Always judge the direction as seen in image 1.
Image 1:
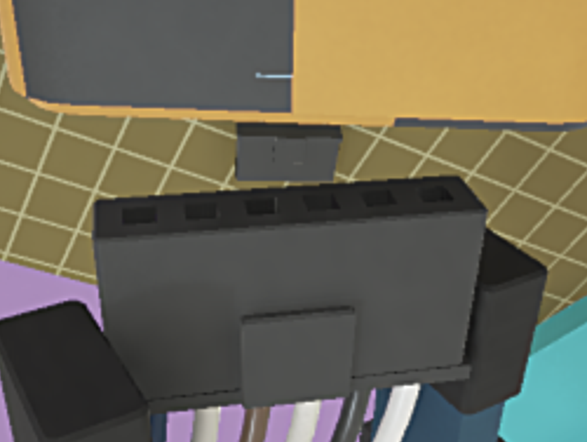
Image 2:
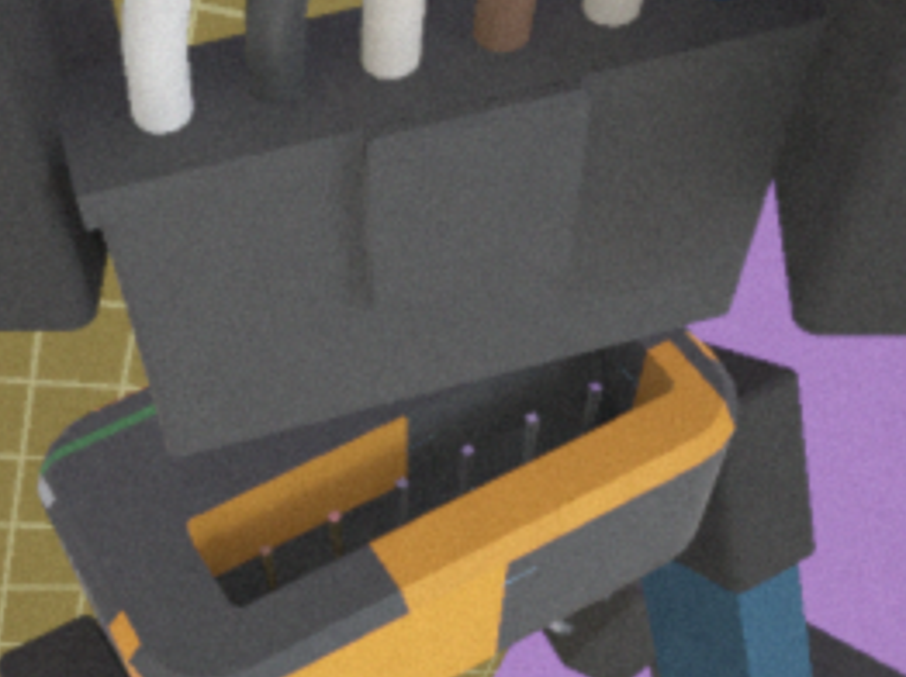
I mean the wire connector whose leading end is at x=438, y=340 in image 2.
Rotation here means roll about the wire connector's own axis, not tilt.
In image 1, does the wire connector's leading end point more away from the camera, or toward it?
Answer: Toward
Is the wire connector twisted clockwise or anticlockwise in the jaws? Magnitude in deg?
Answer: Clockwise, 19 deg
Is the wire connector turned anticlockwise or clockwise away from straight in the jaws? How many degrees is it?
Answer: Clockwise, 19 deg
